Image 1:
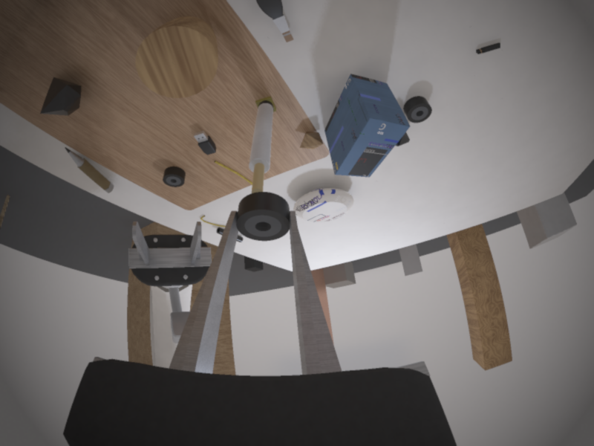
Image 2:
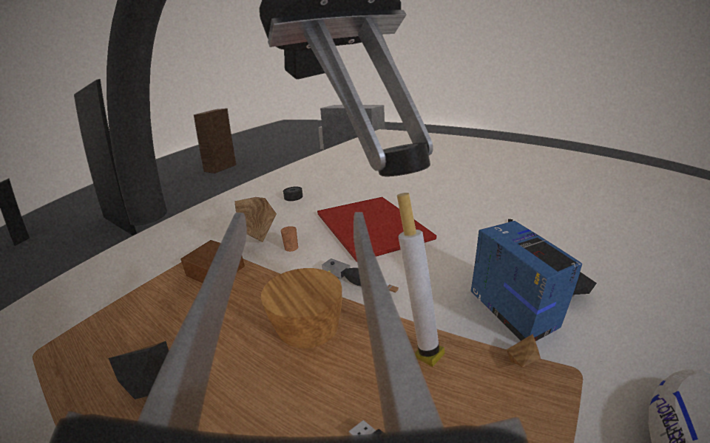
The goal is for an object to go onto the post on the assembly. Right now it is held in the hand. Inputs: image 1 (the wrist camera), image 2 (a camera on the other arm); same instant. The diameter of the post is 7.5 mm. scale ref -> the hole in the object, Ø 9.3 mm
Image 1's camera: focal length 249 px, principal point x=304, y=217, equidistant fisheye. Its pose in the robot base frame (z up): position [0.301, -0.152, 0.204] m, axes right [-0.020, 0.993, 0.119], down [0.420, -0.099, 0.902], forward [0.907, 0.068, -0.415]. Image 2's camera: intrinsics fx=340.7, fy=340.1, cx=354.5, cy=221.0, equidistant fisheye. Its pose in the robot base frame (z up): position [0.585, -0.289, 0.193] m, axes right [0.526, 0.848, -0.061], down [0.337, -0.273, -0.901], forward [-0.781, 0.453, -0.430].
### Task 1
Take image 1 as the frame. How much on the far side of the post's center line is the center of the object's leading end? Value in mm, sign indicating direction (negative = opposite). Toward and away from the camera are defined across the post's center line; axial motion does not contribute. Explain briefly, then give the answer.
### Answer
Image 1: leading end at x=263, y=208, post at x=257, y=192
Image 2: leading end at x=404, y=170, post at x=402, y=194
Let g be the gap along the axis, d the offset away from image 1's camera, and s the offset to the right in image 1
s ≈ 4.8 mm
In image 1 it looks 9.2 mm out along the axis: 0.73 g + 0.68 d - 0.01 s = 9.2
In image 2 it looks 13.8 mm out along the axis: 0.97 g - 0.21 d + 0.1 s = 13.8
Solving: g = 13.5 mm, d = -0.9 mm
=> -0.9
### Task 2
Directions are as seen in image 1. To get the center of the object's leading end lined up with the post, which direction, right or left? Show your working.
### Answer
Leading end at x=263, y=208, post at x=257, y=192
Gap along the axis ≈ 13.5 mm
Pushed straight on, it lands at x=264, y=192
Its miss has a component of 7.4 px right
Scale that way ≈ 1.55 px/mm
Offset = 7.4 / 1.55 = 4.8 mm
=> left
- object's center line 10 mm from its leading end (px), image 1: x=263, y=221
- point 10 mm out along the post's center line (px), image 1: x=256, y=204
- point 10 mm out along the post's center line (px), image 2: x=399, y=178
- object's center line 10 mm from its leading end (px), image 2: x=401, y=153
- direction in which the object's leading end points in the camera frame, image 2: [0.22, 0.94, 0.28]
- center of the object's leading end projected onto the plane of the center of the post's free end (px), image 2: x=409, y=192
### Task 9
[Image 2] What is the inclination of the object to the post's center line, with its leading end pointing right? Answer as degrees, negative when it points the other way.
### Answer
0
